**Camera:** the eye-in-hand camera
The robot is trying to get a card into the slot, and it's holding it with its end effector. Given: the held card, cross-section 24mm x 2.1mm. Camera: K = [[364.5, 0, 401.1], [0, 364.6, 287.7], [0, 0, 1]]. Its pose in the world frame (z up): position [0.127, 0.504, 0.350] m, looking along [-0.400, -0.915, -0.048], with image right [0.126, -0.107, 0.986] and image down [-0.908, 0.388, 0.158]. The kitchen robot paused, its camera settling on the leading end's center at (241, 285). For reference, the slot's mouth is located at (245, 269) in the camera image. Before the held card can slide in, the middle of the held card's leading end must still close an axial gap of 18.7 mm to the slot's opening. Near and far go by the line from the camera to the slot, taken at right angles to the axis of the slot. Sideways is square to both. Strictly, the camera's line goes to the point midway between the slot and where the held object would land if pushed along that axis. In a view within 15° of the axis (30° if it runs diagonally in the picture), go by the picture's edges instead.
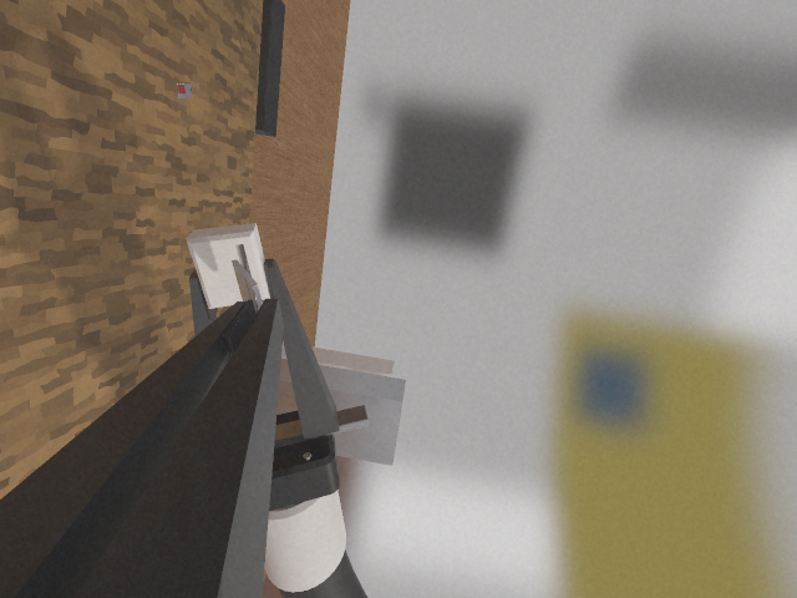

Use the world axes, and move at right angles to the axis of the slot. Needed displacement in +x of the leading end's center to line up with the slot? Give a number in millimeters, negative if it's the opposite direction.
-0.1
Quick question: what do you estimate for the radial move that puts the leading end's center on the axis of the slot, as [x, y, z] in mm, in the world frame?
[-0.1, 0.0, 0.0]
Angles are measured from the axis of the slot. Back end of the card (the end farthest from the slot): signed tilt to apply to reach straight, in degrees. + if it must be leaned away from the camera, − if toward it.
9.5°
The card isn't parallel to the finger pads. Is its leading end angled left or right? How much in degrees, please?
left, 31.5°
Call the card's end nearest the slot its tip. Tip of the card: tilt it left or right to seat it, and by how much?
Right by 17.9°
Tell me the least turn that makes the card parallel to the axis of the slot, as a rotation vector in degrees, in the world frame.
[-20, -1, 3]
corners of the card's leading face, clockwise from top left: (231, 260), (236, 259), (250, 308), (245, 310)
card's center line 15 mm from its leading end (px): (250, 298)
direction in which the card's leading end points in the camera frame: [-0.58, -0.34, 0.74]
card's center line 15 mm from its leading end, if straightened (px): (236, 301)
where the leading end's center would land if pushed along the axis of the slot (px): (245, 269)
